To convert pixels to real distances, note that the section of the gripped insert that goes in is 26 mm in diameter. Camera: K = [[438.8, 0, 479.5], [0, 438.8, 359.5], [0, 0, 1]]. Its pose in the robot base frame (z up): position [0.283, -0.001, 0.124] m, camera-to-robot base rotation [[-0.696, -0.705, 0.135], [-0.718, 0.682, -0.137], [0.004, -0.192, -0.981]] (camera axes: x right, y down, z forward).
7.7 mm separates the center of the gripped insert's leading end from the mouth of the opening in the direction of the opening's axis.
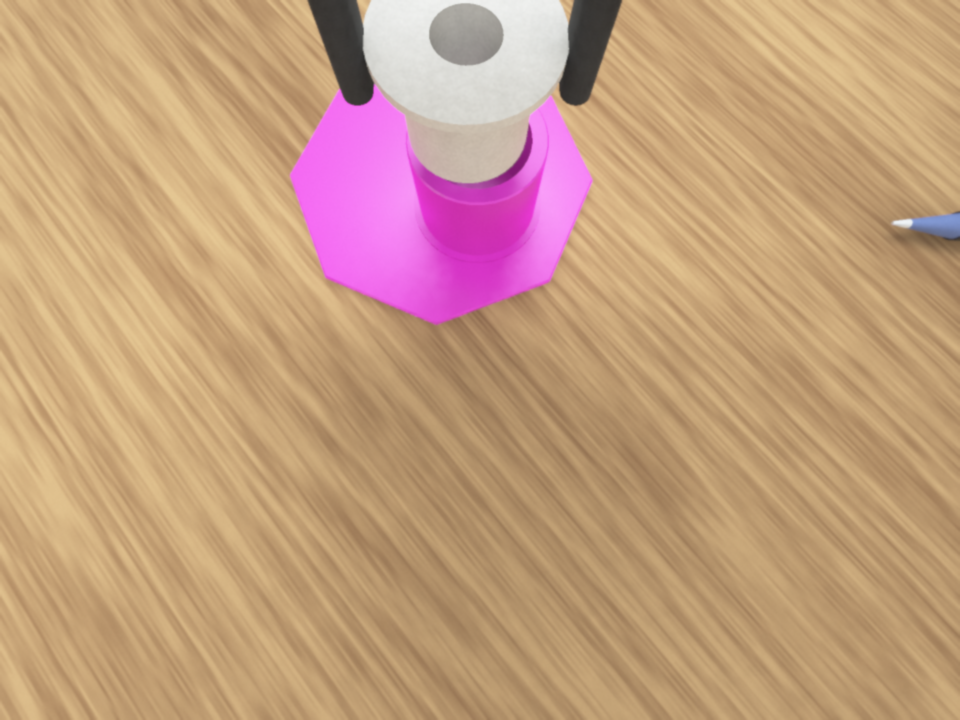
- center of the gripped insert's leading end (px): x=467, y=129
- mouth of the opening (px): x=477, y=138
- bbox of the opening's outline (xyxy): [422, 91, 532, 188]
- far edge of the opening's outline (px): x=476, y=90
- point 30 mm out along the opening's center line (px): x=477, y=18
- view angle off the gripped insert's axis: 39°
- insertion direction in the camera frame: [0.00, 0.19, 0.98]
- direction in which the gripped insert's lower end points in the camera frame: [-0.02, 0.19, 0.98]
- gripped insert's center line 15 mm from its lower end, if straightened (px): x=465, y=73
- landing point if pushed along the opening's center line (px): x=468, y=152
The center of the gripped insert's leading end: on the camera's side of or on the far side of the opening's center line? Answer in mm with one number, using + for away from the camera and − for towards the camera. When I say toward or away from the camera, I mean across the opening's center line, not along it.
-3.8
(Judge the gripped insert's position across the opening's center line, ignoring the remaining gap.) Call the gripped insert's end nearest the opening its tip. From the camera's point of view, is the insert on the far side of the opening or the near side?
The near side
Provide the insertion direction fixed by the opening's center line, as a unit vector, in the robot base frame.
[0.00, 0.00, -1.00]
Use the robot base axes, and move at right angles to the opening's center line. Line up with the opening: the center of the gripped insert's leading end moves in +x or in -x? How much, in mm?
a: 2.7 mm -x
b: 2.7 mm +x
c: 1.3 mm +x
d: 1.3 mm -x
c
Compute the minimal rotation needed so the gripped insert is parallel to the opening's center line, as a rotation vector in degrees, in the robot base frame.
[-1, 1, 0]
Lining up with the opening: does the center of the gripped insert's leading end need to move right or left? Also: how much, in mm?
2.2 mm right
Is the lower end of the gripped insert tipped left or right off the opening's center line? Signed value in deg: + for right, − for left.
-1
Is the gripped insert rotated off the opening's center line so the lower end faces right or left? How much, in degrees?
1° left
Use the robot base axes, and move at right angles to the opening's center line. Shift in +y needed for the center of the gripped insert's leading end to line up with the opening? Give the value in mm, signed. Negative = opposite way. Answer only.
-4.2
